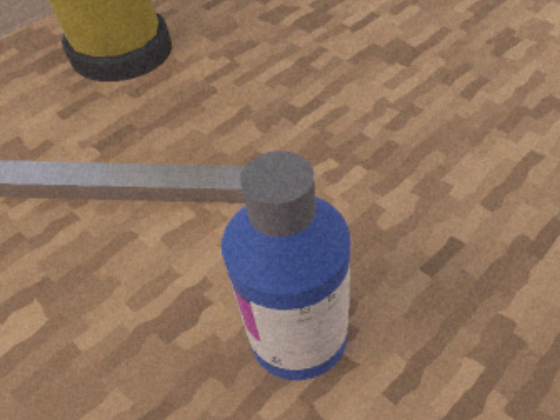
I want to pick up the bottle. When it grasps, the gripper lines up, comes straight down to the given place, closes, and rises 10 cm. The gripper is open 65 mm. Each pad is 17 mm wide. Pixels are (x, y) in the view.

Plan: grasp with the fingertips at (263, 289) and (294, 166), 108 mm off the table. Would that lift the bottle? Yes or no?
Yes
